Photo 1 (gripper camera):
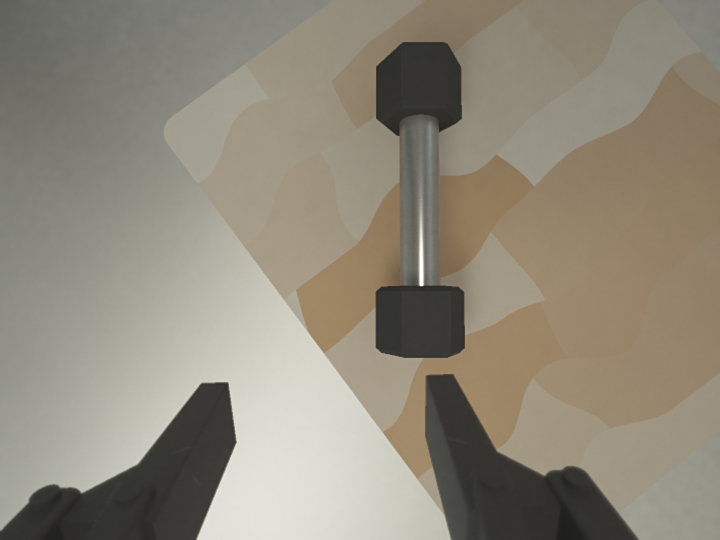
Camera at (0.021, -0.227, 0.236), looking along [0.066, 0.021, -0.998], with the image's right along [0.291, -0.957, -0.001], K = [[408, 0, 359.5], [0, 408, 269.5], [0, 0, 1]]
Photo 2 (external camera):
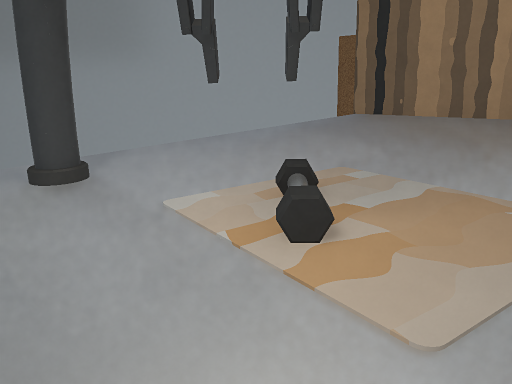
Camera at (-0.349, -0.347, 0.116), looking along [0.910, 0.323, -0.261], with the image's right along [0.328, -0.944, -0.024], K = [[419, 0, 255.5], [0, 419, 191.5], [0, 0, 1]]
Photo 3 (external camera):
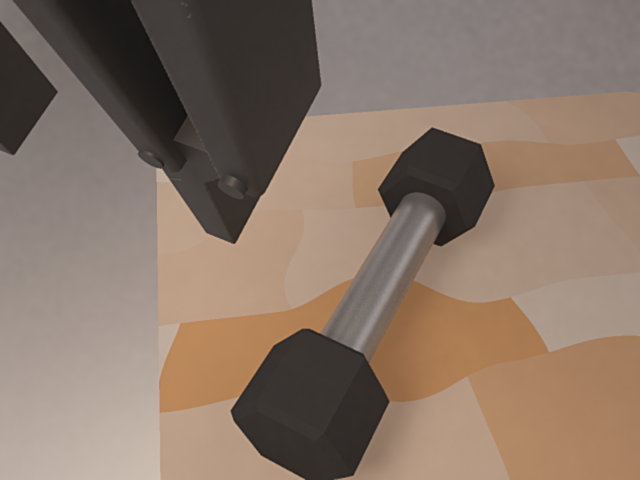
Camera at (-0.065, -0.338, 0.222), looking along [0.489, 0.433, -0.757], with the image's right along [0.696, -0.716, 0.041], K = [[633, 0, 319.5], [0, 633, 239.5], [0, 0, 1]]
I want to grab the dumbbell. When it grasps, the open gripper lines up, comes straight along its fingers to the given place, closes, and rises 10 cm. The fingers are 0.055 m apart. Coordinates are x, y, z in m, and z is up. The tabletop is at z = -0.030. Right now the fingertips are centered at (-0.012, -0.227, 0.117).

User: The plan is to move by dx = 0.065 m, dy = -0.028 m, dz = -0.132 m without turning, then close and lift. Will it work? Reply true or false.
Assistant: true
